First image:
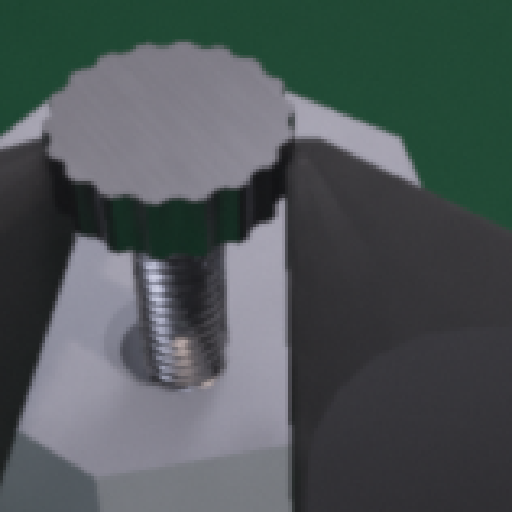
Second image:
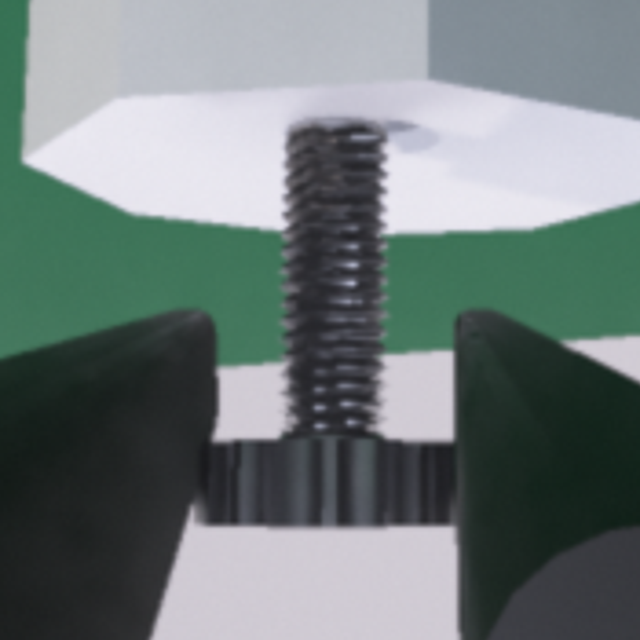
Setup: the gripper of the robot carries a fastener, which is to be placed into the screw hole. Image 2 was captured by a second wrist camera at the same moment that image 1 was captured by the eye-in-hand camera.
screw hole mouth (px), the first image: (164, 337)
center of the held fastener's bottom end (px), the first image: (185, 360)
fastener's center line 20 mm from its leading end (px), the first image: (177, 234)
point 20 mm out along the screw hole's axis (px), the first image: (153, 211)
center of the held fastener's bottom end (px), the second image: (336, 130)
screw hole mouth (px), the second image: (367, 138)
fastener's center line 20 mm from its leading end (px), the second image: (333, 346)
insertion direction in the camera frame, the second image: [0.00, -0.99, 0.16]
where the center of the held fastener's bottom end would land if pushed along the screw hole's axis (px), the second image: (336, 128)
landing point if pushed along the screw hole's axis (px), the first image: (186, 361)
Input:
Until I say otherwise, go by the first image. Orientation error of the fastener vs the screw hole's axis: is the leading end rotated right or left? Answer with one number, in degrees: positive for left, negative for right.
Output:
0.0
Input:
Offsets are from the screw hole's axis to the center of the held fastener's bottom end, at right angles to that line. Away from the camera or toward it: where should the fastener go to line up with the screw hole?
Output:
Away from it
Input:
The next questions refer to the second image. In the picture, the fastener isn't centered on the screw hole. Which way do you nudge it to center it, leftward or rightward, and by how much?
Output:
Rightward, 2.9 mm
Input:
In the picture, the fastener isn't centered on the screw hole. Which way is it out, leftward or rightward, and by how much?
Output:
Leftward, 2.9 mm
